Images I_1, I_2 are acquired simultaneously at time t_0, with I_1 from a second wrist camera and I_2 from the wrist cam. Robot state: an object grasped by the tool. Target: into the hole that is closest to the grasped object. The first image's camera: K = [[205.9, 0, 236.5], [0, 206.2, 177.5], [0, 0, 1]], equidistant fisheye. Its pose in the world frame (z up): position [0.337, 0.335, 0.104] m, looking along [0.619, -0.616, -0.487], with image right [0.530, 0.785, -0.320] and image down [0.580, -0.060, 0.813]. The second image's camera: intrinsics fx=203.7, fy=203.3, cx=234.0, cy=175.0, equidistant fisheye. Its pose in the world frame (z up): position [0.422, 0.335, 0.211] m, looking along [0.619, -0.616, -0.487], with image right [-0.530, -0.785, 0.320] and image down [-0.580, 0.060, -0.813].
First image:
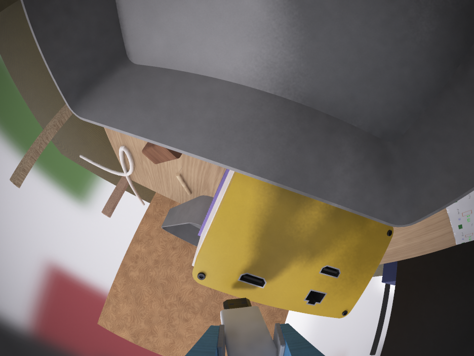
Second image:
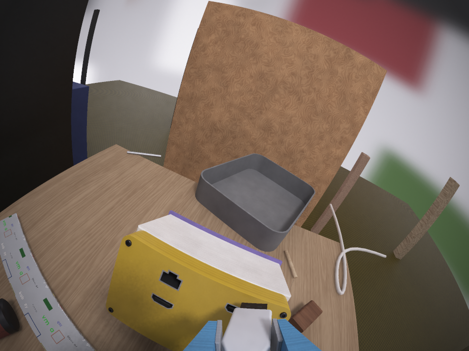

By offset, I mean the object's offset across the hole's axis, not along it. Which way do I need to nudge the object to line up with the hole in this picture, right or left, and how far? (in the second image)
Left, 9.7 mm

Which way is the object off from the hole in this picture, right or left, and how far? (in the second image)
Right, 9.7 mm

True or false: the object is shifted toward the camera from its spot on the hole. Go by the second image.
True

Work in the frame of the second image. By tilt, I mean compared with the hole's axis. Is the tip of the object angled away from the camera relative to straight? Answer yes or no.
yes

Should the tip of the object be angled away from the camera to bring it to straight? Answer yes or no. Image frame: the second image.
no

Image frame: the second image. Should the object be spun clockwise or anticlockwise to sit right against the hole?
clockwise

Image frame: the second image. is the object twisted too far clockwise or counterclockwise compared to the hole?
counterclockwise

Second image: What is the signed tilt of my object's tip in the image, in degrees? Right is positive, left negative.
6°

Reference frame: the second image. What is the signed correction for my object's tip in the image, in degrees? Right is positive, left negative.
-6°
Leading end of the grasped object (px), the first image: (236, 301)
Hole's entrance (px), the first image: (253, 280)
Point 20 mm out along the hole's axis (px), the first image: (259, 301)
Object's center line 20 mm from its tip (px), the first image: (244, 328)
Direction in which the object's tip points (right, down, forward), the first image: [-0.18, -0.13, 0.98]
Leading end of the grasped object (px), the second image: (254, 306)
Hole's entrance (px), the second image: (237, 310)
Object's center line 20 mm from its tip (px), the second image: (250, 325)
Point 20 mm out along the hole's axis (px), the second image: (234, 331)
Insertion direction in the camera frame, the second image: [0.07, 0.05, 1.00]
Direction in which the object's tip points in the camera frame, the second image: [0.18, 0.13, 0.98]
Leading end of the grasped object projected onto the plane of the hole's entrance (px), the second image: (254, 299)
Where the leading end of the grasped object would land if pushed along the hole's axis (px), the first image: (235, 293)
